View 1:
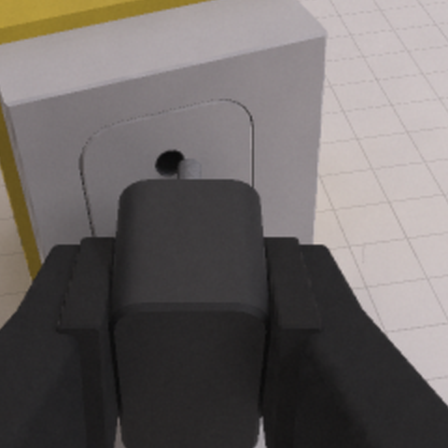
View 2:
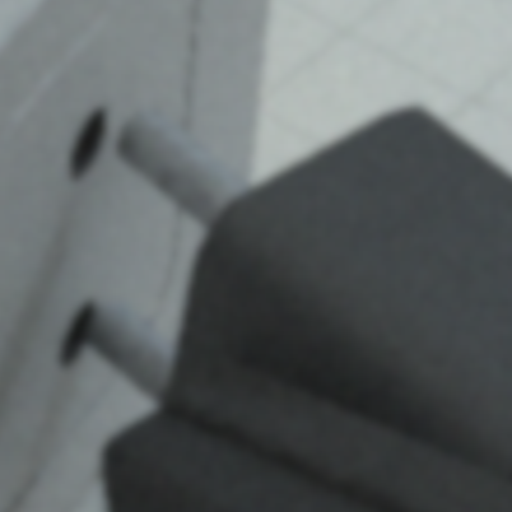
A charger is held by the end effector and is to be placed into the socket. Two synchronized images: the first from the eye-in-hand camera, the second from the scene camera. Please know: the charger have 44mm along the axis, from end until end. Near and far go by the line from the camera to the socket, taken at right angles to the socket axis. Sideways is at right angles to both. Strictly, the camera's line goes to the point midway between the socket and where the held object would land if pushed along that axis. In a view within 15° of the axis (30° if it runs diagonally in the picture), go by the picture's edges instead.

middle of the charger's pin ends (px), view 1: (189, 205)
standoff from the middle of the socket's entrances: 0.1 cm
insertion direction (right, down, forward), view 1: [-0.31, -0.67, 0.67]
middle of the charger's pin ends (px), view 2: (117, 227)
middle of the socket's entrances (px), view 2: (83, 241)
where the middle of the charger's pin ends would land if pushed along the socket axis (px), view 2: (101, 220)
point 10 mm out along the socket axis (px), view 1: (190, 236)

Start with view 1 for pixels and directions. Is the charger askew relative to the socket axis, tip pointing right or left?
right
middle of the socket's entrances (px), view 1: (173, 204)
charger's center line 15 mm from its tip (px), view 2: (261, 348)
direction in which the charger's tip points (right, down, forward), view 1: [0.00, -0.76, 0.65]
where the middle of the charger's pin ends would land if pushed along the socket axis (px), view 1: (187, 201)
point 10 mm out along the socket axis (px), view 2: (205, 292)

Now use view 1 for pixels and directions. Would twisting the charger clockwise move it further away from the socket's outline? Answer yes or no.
Yes

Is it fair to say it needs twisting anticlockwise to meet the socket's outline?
Yes
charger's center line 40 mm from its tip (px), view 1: (189, 375)
